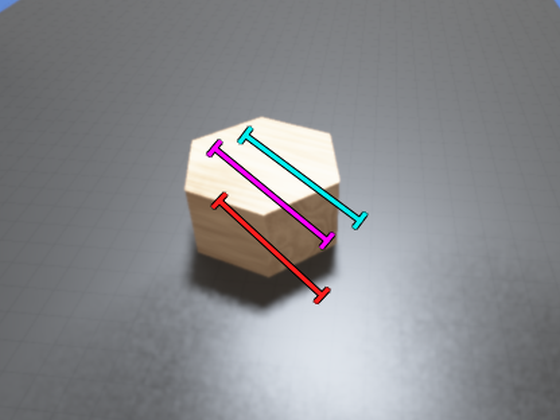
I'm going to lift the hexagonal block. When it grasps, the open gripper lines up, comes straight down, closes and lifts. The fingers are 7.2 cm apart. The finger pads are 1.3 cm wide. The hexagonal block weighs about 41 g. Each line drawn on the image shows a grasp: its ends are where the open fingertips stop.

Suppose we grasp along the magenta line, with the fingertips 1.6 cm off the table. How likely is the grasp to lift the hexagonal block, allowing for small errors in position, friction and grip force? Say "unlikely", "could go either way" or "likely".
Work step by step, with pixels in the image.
Open fingertips: (214, 148) and (327, 240)
Way in: clear.
The fingers overlap it by 1.3 cm from their tips.
Width at the pads: 5.2 cm
Once gripped, the pads press on it about 5° from head-on.
Weight: about 41 g
Center of mass: (264, 192), 0.1 cm horizontally from the middle of where it's gripped
The pads can hold that.
Answer: likely
